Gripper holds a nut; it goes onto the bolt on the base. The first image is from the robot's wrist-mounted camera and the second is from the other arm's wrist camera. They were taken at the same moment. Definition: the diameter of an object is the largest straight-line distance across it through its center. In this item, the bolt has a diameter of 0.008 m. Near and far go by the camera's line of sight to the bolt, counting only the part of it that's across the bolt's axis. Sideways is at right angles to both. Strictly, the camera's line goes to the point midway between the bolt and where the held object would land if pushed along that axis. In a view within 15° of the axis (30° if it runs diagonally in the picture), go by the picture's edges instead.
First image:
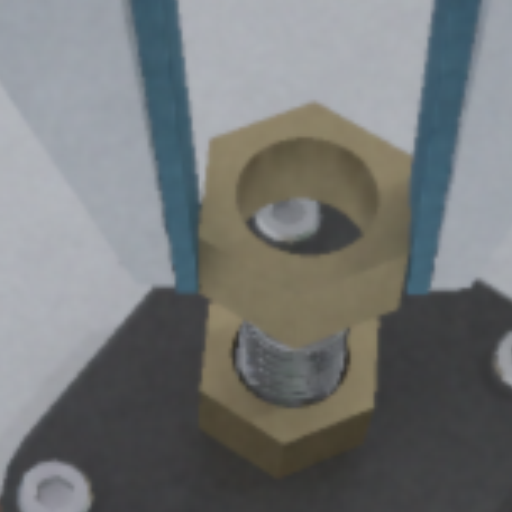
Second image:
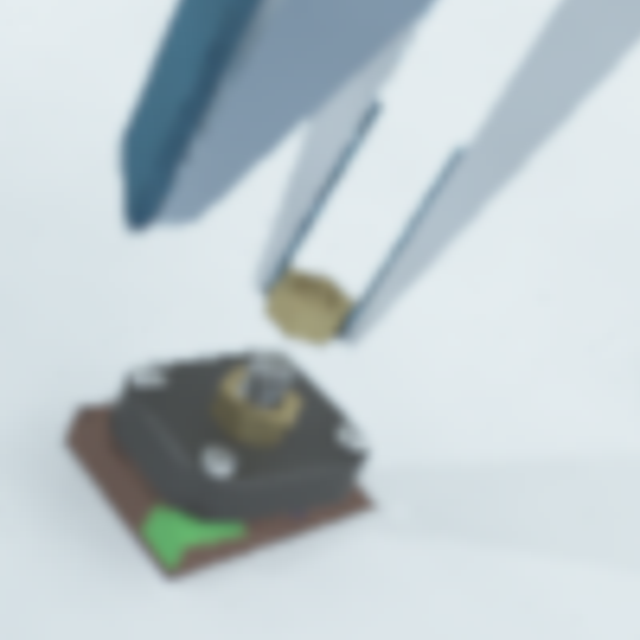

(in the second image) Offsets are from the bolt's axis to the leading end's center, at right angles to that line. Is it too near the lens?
No
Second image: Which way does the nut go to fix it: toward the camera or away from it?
Toward the camera, 1 mm.
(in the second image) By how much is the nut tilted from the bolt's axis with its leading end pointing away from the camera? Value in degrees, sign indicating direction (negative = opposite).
2
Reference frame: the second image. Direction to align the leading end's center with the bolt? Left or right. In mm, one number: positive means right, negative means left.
-1
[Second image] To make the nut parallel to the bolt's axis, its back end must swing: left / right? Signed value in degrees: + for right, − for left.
-2
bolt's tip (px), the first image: (299, 303)
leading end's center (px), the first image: (301, 254)
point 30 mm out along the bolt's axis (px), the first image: (344, 33)
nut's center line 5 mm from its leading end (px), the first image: (305, 211)
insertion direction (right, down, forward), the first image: [-0.08, 0.44, 0.89]
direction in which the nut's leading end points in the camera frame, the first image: [-0.05, 0.47, 0.88]
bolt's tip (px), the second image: (277, 361)
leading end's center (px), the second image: (300, 321)
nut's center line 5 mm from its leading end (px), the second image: (311, 300)
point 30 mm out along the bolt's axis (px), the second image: (342, 224)
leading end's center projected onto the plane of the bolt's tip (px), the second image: (282, 359)
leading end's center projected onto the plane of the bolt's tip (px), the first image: (291, 318)
